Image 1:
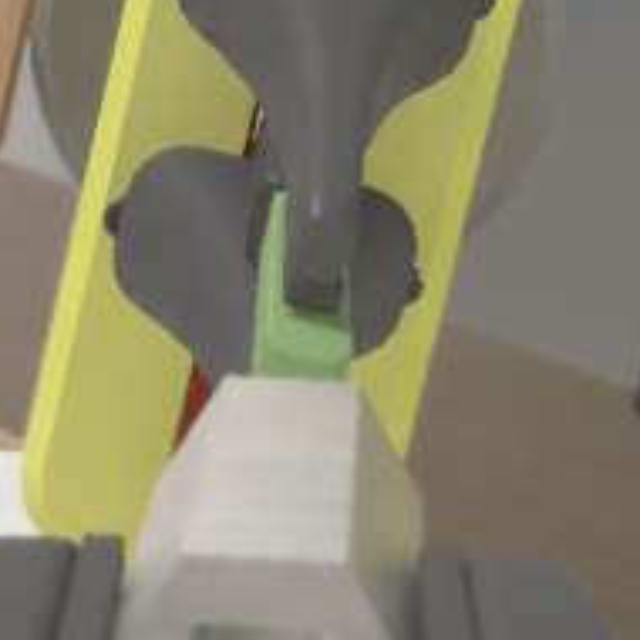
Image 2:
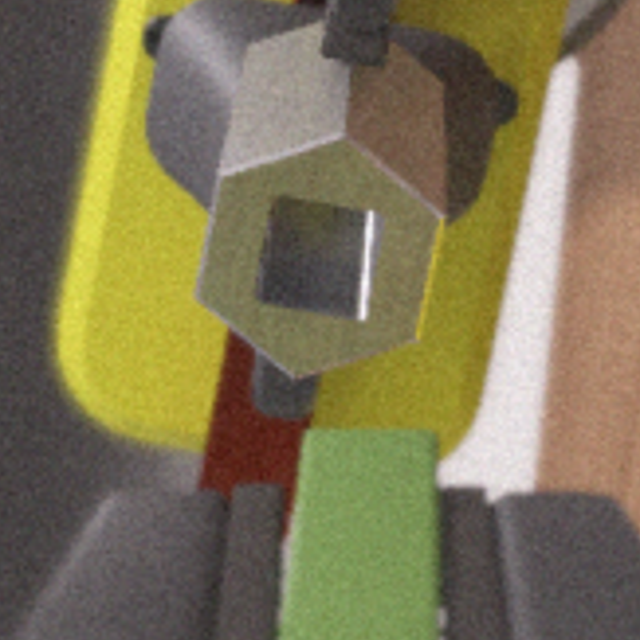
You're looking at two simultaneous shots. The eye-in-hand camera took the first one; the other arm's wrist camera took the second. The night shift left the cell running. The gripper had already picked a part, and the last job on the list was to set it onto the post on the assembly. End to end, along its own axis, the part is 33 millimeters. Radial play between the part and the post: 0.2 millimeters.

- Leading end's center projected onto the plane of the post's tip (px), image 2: (293,455)
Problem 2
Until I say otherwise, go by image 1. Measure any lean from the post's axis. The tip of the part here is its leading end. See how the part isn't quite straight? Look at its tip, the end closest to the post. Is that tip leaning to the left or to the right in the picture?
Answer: Right
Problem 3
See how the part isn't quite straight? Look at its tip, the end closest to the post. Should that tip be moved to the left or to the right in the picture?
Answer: Left
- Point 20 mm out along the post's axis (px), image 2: (377,366)
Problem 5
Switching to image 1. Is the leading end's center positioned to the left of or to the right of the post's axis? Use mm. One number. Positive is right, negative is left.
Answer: -0.6
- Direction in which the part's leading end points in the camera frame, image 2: [-0.02, 0.23, -0.97]
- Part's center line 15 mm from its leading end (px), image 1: (276,572)
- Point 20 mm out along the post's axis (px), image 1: (299,467)
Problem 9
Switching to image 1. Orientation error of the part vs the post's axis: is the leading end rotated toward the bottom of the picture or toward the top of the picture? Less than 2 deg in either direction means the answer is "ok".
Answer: ok
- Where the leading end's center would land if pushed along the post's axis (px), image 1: (292,331)
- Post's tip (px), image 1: (300,385)
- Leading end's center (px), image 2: (318,258)
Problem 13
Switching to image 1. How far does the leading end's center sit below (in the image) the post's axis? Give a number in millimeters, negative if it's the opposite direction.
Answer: -3.9
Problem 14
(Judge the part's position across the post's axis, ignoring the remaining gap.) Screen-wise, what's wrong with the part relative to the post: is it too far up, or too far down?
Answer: It's too far up on the screen.
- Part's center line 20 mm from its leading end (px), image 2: (329,168)
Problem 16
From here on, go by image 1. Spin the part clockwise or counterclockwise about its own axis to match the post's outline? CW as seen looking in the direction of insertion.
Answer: Clockwise
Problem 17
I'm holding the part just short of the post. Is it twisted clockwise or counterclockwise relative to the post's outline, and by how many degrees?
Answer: Counterclockwise, 11 degrees.
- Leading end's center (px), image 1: (288,489)
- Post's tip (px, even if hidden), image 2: (371,485)
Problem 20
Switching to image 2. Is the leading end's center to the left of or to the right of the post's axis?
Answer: Left
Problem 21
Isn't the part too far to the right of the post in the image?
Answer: No
